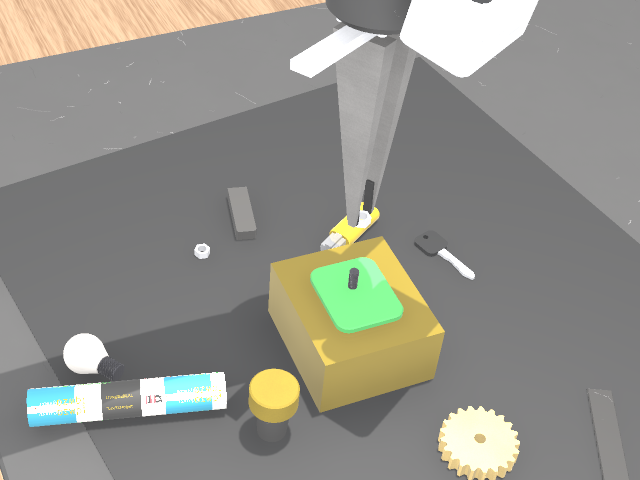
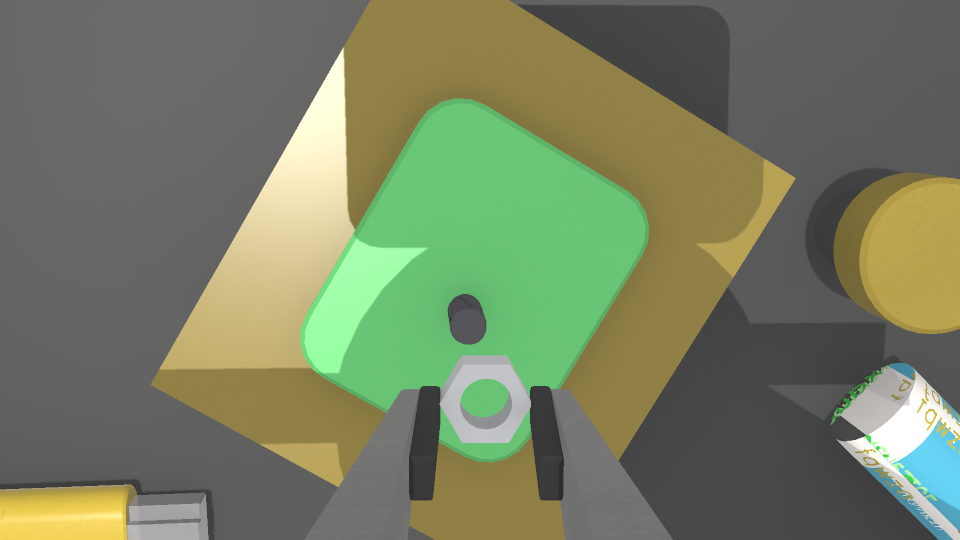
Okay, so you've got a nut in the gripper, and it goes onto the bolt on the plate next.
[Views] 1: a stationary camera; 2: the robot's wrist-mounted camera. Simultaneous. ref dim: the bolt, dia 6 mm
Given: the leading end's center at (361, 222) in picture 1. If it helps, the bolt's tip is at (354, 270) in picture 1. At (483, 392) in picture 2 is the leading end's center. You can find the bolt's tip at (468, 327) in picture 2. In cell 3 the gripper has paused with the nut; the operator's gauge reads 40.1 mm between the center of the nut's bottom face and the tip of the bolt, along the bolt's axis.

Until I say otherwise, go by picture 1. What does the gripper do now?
It's lined up and straight, so slide it straight on.
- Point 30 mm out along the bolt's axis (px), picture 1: (359, 235)
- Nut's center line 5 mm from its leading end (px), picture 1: (361, 216)
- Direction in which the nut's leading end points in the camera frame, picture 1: [-0.07, 0.72, 0.69]
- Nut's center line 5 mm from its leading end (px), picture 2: (486, 403)
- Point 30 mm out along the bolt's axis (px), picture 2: (478, 373)
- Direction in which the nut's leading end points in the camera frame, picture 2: [-0.05, -0.15, 0.99]
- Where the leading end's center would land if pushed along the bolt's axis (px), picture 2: (468, 327)
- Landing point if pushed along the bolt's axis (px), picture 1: (354, 270)
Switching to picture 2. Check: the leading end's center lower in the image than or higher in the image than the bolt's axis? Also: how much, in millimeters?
0.0 mm
